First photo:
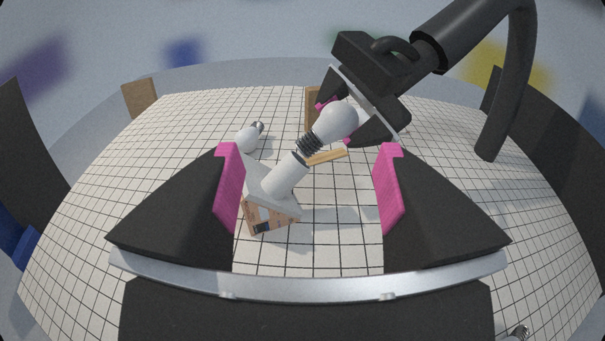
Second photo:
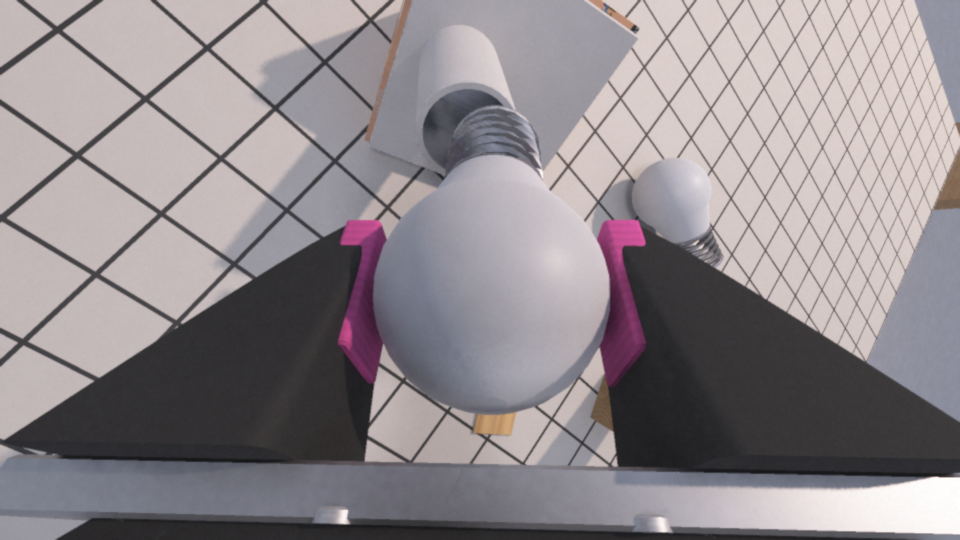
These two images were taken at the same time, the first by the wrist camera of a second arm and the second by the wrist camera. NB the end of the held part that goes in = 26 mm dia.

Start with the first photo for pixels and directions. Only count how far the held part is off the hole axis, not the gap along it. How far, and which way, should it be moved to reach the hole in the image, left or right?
7.0 mm right
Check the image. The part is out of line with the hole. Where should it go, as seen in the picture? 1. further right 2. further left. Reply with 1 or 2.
1
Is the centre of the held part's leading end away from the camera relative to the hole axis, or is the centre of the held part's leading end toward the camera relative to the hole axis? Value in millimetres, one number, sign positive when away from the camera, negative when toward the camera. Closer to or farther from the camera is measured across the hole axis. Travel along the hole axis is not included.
2.3
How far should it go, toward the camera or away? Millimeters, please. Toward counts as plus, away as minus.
+2.3 mm
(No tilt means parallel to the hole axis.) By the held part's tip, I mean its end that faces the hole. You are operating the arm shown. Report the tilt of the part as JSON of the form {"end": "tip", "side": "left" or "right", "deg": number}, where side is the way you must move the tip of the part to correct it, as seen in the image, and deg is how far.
{"end": "tip", "side": "right", "deg": 7}
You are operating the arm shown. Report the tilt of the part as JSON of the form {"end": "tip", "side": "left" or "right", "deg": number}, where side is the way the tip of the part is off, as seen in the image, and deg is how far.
{"end": "tip", "side": "left", "deg": 7}
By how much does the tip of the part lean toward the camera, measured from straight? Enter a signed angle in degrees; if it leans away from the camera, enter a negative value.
-3°
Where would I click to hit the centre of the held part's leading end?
(301, 150)
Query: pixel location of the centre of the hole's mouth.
(300, 159)
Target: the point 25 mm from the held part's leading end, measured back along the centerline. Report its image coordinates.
(318, 136)
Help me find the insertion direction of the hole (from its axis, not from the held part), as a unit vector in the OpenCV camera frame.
[-0.69, 0.69, 0.22]
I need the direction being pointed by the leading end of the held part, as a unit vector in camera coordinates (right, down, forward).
[-0.76, 0.59, 0.26]
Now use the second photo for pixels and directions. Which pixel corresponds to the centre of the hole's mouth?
(467, 135)
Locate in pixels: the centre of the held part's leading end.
(494, 147)
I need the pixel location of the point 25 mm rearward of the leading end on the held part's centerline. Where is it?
(493, 200)
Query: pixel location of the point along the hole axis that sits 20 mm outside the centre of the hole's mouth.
(472, 172)
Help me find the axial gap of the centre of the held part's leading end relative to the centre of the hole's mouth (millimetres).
7.9
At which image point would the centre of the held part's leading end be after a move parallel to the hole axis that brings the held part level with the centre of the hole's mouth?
(491, 133)
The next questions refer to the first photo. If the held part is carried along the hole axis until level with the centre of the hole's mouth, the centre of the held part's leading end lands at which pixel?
(296, 155)
